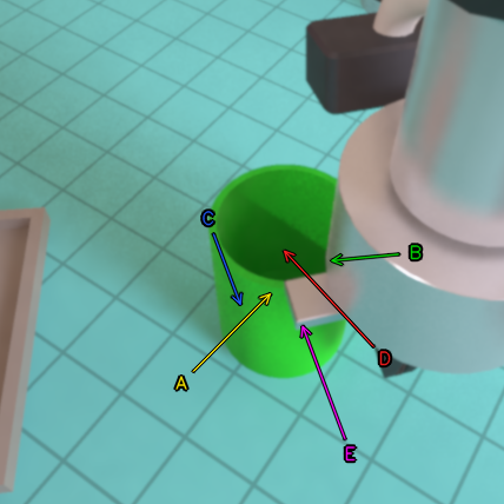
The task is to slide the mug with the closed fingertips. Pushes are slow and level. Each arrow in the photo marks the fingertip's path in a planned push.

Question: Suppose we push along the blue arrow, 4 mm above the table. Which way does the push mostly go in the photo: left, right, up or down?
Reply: down

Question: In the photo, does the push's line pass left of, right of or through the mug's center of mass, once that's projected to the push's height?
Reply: Left of it

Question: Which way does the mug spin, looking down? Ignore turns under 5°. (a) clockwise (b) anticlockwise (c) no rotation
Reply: b
